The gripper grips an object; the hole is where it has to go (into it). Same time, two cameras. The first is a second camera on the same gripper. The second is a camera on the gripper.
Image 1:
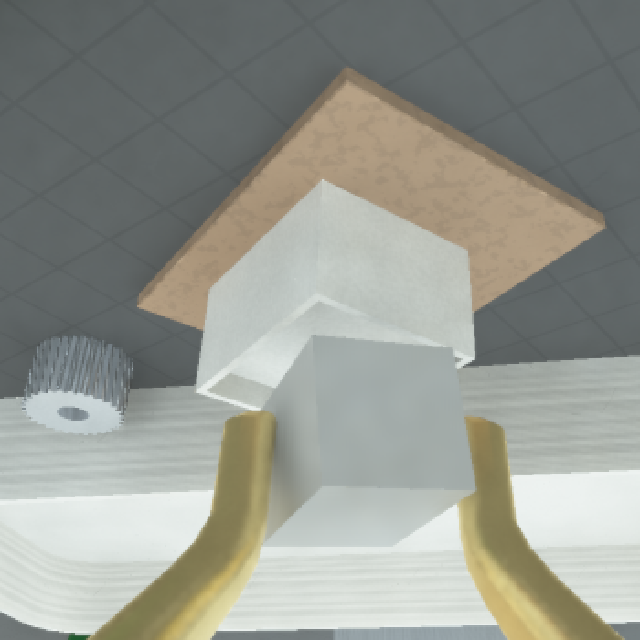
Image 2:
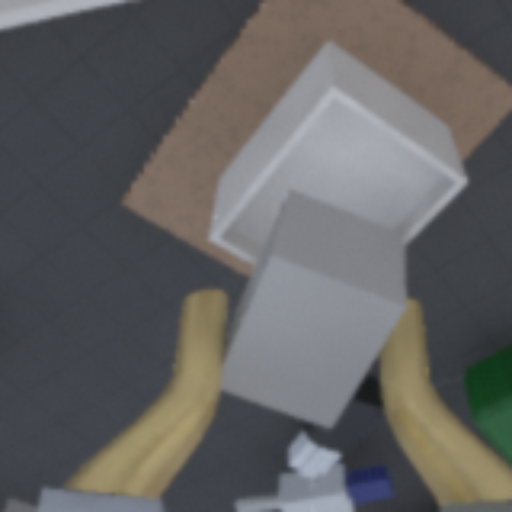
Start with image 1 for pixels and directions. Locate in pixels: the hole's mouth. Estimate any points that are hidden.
[329, 376]
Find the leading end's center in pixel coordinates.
[349, 384]
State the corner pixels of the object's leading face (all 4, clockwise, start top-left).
[311, 334], [453, 348], [378, 423], [256, 416]
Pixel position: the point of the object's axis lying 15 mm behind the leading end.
[357, 473]
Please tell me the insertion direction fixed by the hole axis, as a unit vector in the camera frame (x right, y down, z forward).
[0.02, -0.83, 0.56]
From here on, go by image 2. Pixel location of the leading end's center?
[316, 275]
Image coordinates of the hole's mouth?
[336, 210]
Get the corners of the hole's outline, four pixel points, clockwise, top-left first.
[334, 96], [457, 182], [336, 305], [218, 237]
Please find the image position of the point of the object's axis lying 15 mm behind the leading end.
[308, 323]
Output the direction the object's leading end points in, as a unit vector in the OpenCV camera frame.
[0.11, -0.46, 0.88]
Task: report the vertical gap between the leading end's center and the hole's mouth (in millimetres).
7.0
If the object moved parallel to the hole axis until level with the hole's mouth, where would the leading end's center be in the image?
[315, 253]
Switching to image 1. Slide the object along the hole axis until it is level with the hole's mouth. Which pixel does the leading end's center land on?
[350, 346]
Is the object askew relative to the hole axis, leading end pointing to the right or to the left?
left
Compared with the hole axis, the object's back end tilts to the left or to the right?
right
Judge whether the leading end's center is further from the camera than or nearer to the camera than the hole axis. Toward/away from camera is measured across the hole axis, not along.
nearer
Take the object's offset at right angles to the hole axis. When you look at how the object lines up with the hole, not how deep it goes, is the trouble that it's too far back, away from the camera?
No
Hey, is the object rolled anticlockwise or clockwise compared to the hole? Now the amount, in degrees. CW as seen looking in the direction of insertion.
15 degrees anticlockwise
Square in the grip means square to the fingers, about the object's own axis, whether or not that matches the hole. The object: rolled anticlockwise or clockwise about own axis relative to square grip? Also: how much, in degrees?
19 degrees clockwise
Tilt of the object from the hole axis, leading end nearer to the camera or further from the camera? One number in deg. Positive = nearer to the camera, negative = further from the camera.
4
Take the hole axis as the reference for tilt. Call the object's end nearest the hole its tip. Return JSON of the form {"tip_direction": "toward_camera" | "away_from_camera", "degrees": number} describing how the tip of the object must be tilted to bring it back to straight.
{"tip_direction": "away_from_camera", "degrees": 4}
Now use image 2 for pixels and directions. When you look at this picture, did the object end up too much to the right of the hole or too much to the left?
left
